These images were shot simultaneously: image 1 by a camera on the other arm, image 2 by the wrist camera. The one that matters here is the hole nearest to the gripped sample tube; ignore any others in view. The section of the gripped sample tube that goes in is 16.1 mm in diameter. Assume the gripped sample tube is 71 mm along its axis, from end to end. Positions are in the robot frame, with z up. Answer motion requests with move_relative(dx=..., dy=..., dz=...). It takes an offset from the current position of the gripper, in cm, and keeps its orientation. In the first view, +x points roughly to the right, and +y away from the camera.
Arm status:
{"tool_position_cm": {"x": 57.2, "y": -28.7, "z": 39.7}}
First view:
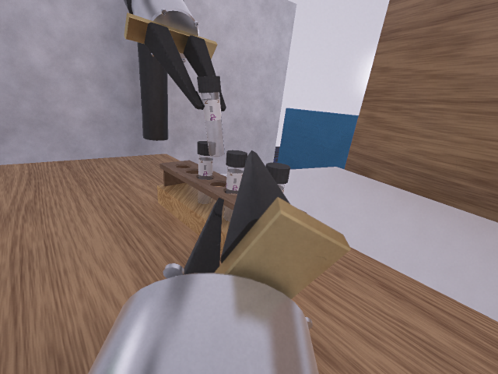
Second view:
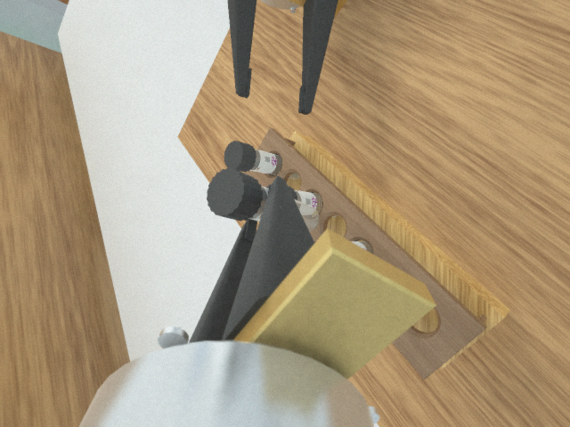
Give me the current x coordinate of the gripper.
57.2
